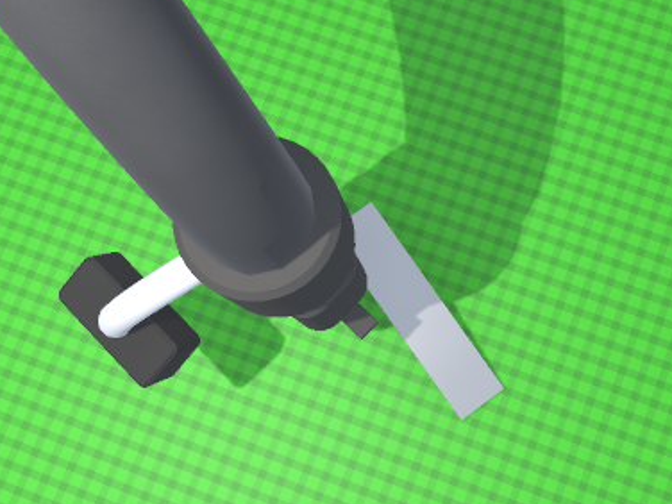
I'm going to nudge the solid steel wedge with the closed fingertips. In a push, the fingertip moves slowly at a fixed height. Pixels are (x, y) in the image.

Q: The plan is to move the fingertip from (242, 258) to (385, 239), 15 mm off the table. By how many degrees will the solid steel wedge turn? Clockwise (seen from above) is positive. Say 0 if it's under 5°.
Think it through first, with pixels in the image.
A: In the image, it goes mostly right.
The center of mass is at (399, 288).
The push's line passes above the center of mass.
Pushing right, above the center of mass, turns it clockwise.
Answer: 28
